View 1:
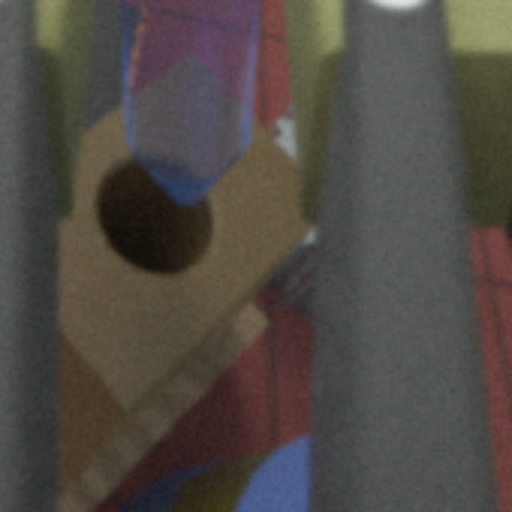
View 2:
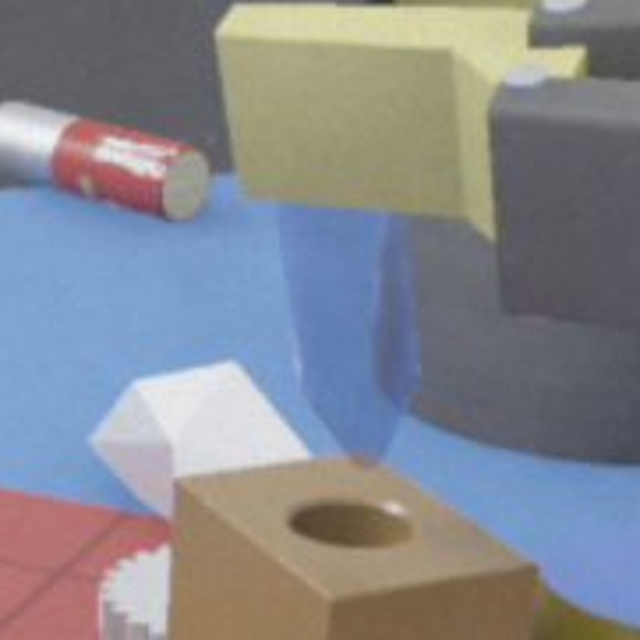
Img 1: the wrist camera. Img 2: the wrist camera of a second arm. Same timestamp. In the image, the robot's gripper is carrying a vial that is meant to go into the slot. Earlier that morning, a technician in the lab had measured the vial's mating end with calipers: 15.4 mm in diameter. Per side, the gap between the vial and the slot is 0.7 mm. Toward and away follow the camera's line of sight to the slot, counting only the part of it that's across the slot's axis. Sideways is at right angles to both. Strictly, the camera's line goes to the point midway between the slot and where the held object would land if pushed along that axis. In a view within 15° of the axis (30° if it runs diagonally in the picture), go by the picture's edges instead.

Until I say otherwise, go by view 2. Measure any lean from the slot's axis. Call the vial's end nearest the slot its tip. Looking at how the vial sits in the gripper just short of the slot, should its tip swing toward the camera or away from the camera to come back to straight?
Its tip should swing 17° toward the camera.
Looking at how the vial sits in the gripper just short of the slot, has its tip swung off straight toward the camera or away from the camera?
Its tip has swung 17° away from the camera.
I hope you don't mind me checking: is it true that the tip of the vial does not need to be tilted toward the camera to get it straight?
No
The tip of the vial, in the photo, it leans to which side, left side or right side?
right
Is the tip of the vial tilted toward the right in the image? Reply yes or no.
yes
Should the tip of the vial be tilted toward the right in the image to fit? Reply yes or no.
no
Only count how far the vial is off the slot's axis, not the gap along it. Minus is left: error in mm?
1 mm
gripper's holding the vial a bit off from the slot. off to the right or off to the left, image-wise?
to the right
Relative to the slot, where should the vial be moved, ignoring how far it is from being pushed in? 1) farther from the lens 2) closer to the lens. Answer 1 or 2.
2
